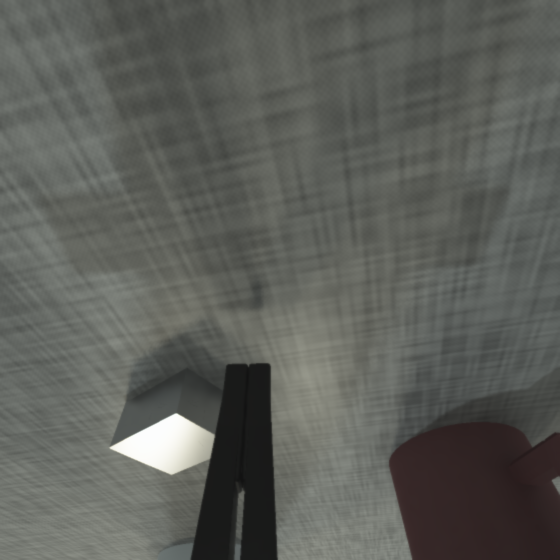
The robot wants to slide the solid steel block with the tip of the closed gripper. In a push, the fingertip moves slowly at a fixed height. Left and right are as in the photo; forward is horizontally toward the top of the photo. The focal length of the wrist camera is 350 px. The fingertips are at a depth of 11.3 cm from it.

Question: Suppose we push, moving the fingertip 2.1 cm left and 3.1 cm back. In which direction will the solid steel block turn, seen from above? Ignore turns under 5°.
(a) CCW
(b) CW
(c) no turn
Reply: c

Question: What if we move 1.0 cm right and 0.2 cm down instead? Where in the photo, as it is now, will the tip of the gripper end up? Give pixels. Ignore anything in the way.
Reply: (279, 364)

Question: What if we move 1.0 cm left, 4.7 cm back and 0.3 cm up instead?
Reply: (230, 449)
